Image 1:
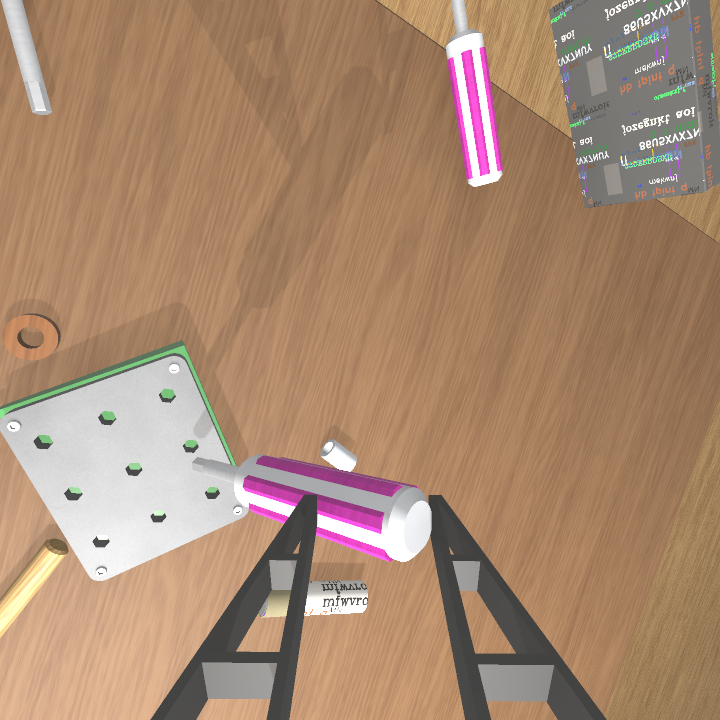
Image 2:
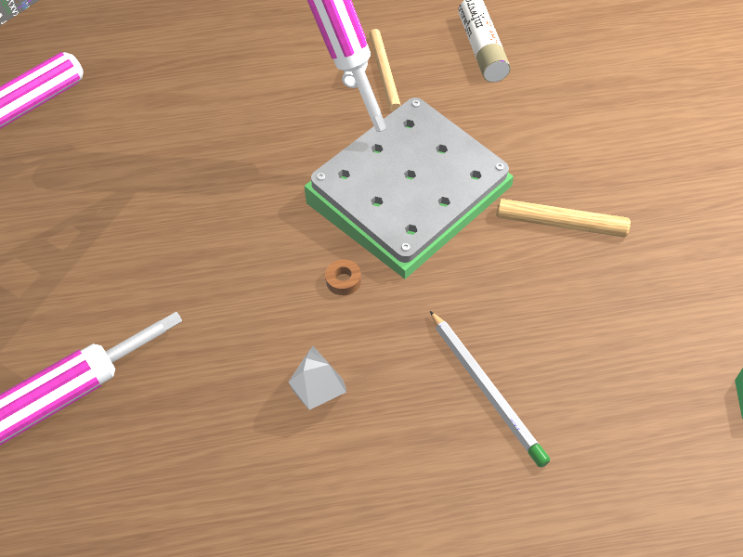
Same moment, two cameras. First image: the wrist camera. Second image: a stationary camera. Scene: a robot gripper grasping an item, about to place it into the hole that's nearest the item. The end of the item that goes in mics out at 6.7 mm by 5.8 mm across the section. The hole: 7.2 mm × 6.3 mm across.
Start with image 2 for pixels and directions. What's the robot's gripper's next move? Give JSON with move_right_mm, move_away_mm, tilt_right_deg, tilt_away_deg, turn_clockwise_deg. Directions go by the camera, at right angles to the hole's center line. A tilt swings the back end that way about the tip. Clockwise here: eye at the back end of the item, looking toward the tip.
{"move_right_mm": -1.6, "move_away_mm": -4.3, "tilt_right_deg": 24, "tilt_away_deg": -21, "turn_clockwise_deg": -16}
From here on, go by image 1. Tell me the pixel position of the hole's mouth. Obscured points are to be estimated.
[190, 446]
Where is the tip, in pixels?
[197, 463]
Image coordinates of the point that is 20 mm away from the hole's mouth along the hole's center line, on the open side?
[190, 464]
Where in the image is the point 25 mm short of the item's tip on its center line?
[228, 472]
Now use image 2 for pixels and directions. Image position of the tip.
[381, 129]
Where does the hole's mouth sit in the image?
[377, 148]
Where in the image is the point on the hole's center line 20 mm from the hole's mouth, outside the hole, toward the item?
[378, 125]
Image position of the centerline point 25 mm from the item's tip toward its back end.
[365, 90]
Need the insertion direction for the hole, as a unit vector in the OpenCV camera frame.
[-0.04, 0.51, 0.86]
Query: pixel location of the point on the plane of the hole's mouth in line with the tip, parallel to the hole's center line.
[380, 143]
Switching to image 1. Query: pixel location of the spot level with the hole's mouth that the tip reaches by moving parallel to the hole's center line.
[197, 452]
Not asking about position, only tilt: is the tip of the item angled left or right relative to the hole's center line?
Left
